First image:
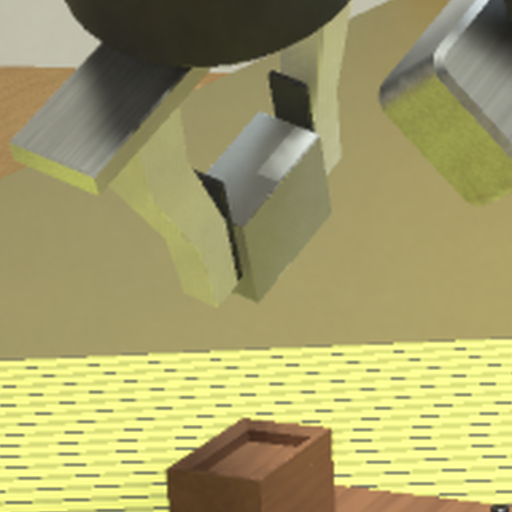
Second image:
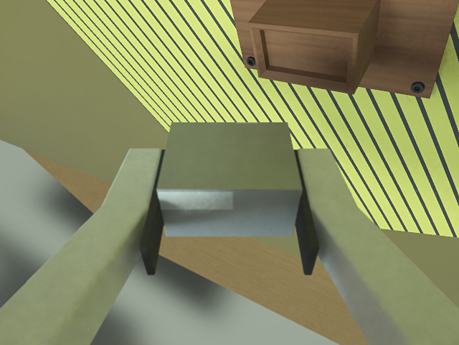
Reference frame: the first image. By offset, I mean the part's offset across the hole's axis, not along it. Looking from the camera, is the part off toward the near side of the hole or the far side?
Near side
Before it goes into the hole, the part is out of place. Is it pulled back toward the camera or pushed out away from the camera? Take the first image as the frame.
Pulled back
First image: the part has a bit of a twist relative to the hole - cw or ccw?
cw
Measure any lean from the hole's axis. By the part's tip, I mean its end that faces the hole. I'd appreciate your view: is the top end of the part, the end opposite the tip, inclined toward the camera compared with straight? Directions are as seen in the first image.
Yes
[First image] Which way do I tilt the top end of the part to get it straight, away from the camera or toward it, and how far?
Away from the camera, 33 degrees
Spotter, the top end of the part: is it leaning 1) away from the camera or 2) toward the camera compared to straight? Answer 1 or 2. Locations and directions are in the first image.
2
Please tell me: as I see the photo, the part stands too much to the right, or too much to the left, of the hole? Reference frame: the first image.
Too much to the right
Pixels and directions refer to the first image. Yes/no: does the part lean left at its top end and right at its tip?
yes
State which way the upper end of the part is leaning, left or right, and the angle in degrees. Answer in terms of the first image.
Left, 5 degrees
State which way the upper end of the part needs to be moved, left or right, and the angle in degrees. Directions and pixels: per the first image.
Right, 5 degrees
